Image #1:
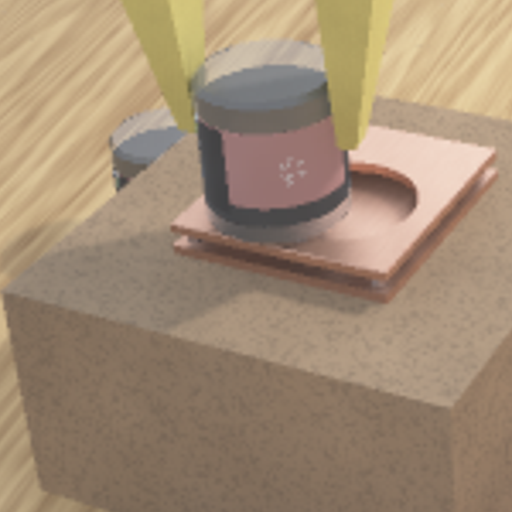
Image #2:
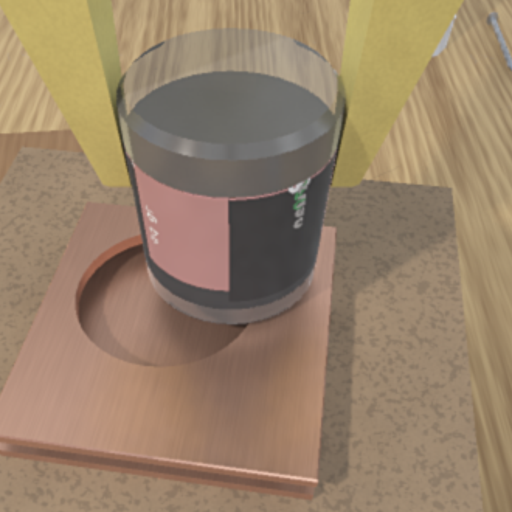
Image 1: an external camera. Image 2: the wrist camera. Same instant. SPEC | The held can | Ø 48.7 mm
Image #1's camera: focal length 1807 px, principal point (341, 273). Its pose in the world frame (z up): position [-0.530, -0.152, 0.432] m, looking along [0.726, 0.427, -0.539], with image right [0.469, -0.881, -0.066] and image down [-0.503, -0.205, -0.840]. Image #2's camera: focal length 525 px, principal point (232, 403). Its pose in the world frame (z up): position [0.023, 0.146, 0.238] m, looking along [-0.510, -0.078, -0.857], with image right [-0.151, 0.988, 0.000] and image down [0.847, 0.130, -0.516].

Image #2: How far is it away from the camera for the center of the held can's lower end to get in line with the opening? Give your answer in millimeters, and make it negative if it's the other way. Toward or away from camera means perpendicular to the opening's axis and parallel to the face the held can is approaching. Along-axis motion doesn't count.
-9.4

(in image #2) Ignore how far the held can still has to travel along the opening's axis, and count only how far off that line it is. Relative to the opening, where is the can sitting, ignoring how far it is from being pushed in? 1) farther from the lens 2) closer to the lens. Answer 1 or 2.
1

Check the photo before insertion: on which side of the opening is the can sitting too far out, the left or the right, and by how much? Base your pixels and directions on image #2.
The right, 19.2 mm

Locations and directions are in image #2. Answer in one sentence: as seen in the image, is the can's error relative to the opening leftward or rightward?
Its error is rightward.

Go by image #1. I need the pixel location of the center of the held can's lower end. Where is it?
(279, 209)

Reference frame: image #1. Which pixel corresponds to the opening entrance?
(342, 199)

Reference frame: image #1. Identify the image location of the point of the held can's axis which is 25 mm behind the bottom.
(273, 143)

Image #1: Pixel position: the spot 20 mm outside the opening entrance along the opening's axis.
(338, 147)

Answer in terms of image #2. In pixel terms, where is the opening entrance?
(166, 292)

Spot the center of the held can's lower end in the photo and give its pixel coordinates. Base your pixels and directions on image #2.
(231, 264)

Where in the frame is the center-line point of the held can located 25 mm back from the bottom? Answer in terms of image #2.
(231, 190)

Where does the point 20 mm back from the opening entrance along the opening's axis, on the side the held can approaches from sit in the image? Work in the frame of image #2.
(158, 237)

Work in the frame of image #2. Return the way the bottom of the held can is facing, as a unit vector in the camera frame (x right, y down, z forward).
[0.00, 0.52, 0.86]

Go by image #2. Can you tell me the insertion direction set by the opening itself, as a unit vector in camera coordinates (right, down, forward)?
[0.00, 0.52, 0.86]

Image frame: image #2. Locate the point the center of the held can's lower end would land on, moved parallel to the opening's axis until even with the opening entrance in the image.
(231, 264)

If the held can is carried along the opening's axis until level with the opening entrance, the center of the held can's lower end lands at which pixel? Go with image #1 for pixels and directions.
(279, 210)

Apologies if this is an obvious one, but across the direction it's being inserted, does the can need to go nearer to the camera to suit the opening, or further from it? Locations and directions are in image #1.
further

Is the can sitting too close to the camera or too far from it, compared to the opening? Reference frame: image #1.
Too close
